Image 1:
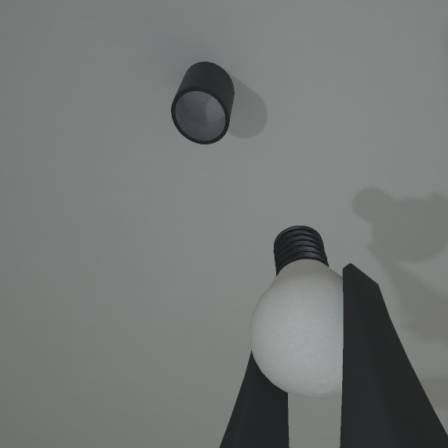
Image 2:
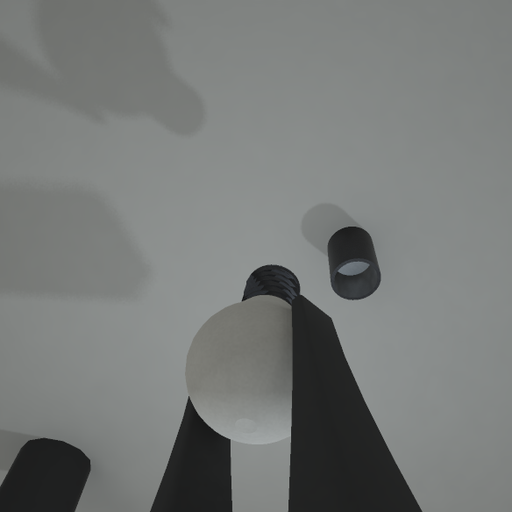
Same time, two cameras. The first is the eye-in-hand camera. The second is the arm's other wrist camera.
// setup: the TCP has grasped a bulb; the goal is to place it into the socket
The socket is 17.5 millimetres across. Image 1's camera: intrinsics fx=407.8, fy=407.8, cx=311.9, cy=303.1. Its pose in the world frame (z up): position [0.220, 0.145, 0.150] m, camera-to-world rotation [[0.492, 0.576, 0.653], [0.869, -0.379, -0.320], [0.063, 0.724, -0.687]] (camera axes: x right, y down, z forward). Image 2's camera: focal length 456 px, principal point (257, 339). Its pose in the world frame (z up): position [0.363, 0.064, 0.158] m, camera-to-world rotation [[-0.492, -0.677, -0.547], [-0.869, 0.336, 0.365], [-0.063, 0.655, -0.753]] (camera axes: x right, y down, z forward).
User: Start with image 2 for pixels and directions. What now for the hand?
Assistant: Tilt the bulb's tail end 4 deg to the right and 2 deg away from the viewer, pivoting on its leading end. Move the bulb 28.6 mm to the right and 29.5 mm away from the viewer. Then slide it straight in.
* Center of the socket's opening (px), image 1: (200, 116)
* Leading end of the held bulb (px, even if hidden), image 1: (298, 244)
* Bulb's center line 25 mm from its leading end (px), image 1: (307, 299)
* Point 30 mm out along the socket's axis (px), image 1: (188, 156)
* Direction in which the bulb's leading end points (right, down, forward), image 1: [-0.13, -0.74, 0.66]
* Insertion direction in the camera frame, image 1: [-0.06, -0.72, 0.69]
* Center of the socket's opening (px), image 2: (355, 280)
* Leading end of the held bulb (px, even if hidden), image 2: (273, 287)
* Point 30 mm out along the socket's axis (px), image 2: (363, 326)
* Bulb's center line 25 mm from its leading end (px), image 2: (263, 338)
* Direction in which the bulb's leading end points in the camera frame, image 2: [0.13, -0.63, 0.76]
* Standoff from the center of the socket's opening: 43.8 mm
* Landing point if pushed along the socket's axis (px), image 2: (277, 221)
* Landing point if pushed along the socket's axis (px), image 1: (293, 177)
